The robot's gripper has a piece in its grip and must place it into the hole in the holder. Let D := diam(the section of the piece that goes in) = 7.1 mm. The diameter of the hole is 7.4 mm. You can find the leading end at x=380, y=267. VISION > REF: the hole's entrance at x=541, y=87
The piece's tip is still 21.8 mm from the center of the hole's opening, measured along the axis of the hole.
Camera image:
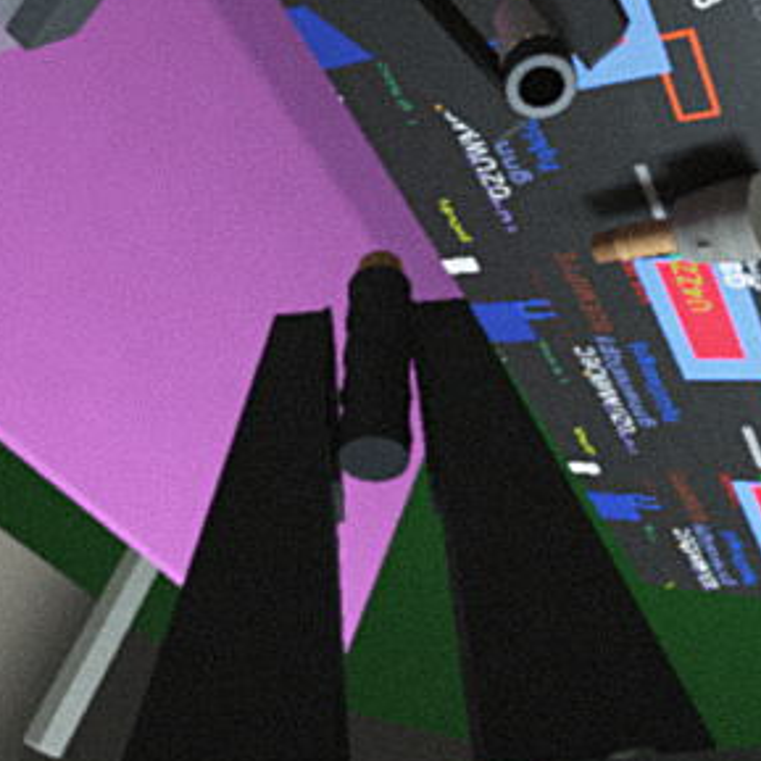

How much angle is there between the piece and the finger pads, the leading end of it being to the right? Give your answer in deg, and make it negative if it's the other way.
+5
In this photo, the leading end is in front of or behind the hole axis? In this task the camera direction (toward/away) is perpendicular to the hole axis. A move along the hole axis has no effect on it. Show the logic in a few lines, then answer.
Leading end at x=380, y=267, hole at x=541, y=87
Gap along the axis ≈ 21.8 mm
Pushed straight in, it lands at x=384, y=185
Its miss has a component of 84.7 px away from the viewer
Scale that way ≈ 5.38 px/mm
Offset = 84.7 / 5.38 = 15.7 mm
=> Behind
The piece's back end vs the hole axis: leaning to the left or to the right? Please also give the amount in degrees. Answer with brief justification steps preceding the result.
Leading end at x=380, y=267
30 mm back along its center line: x=375, y=415
If it were straight, that would be at x=374, y=414
The difference has a component of 1.4 px to the right
At about 7.69 px/mm, that's 1.4 / 7.69 = 0.2 mm
Its back end leans asin(0.2 / 30) = 0° that way
=> 0 degrees
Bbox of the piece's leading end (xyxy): [357, 249, 403, 285]
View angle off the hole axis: 30 degrees
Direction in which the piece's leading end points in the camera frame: [0.04, -0.69, 0.72]
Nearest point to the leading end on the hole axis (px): x=556, y=166
